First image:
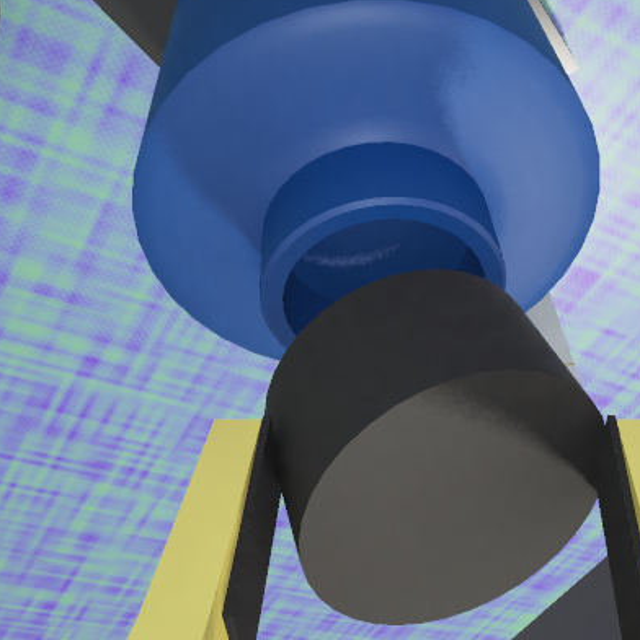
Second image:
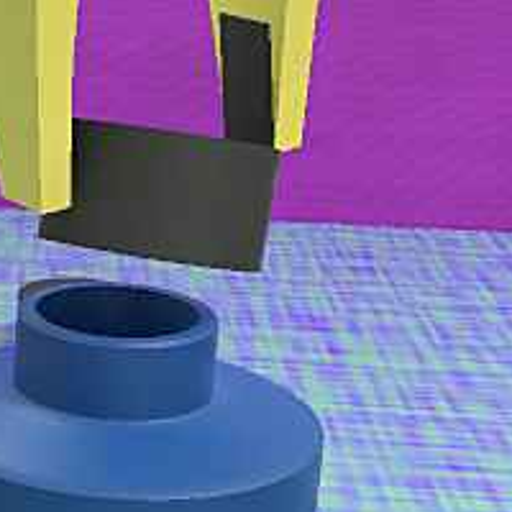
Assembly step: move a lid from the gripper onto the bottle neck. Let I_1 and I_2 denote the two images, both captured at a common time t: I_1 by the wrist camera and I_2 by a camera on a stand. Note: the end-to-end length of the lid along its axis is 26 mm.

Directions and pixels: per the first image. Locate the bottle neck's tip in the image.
[385, 298]
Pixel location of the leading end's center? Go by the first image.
[405, 389]
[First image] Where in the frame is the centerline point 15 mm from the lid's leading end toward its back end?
[436, 451]
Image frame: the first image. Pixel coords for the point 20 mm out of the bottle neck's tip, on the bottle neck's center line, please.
[397, 385]
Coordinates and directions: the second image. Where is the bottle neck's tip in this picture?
[117, 310]
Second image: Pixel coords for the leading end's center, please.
[147, 254]
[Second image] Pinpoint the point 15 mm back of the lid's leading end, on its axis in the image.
[158, 185]
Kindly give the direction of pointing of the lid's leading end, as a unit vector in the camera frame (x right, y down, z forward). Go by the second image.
[-0.15, 0.99, 0.08]
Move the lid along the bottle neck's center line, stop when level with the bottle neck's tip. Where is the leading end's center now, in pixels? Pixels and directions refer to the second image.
[142, 319]
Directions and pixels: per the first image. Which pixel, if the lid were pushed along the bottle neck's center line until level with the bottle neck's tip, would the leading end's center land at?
[397, 325]
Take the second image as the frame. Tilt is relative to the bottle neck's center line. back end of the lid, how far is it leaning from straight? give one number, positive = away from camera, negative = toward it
+14°
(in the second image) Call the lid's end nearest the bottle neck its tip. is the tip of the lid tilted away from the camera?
no
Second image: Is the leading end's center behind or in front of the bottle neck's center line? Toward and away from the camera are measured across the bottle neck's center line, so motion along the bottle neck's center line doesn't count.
in front
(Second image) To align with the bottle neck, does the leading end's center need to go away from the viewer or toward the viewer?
away
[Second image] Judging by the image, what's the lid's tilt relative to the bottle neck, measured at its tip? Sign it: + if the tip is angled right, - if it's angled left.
-6°
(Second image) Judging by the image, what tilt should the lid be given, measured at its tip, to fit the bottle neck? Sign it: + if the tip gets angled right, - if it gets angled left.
6°
